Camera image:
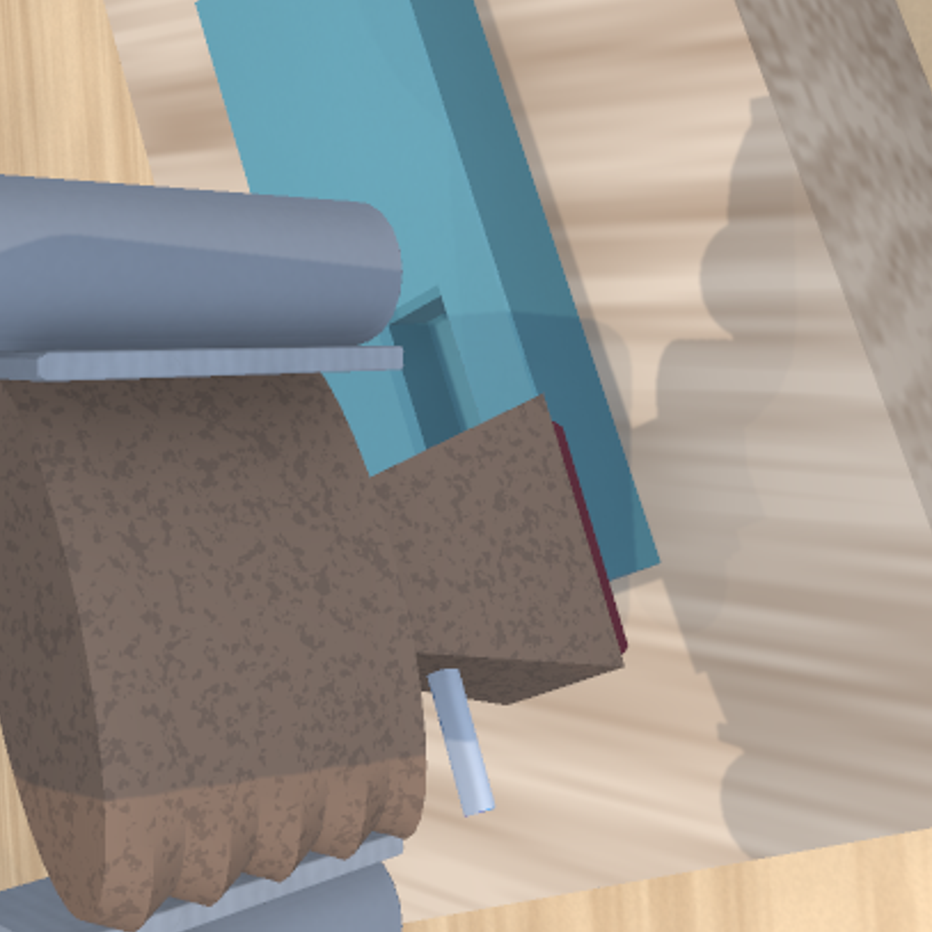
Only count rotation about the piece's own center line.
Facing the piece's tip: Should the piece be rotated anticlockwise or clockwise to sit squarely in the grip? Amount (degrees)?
Anticlockwise, 22°
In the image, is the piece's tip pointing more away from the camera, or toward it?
Away
